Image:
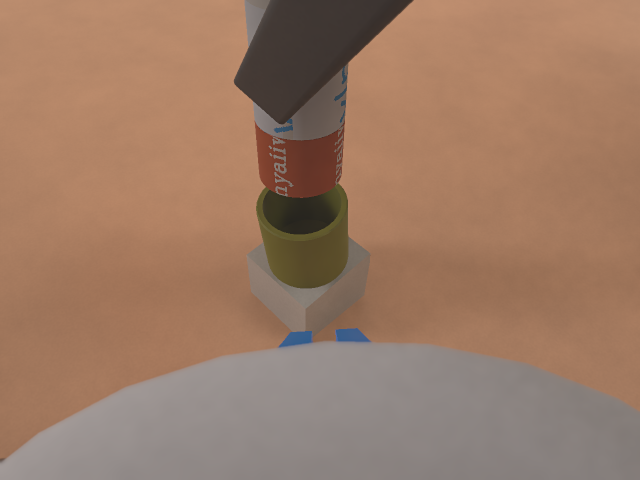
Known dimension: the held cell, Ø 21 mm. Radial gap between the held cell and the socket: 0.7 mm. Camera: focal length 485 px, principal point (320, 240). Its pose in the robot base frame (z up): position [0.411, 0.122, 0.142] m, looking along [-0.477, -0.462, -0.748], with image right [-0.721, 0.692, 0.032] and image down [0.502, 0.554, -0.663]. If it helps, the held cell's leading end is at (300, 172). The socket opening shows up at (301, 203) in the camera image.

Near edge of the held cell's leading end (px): (304, 198)
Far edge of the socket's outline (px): (298, 175)
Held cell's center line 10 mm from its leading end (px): (300, 138)
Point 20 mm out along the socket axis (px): (295, 150)
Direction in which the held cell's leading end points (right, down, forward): [-0.02, 0.72, 0.70]

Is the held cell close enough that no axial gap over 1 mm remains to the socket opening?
No
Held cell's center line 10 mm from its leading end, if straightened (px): (297, 142)
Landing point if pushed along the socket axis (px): (304, 210)

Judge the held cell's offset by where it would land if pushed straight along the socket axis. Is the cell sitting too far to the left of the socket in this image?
No

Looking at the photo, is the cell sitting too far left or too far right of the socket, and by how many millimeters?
Too far right, 0.6 mm

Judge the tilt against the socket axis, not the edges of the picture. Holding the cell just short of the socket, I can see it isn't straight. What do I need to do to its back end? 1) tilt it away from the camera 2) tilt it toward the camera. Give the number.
2

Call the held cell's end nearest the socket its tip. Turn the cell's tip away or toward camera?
away

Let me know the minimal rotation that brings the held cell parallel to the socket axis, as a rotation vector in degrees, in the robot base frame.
[-4, 9, 0]

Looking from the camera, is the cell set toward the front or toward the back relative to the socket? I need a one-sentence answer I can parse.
It is set toward the front.

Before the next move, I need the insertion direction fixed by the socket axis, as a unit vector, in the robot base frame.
[-0.11, 0.00, -0.99]

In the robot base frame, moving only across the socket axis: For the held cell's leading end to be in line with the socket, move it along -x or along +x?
-x
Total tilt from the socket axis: 10°
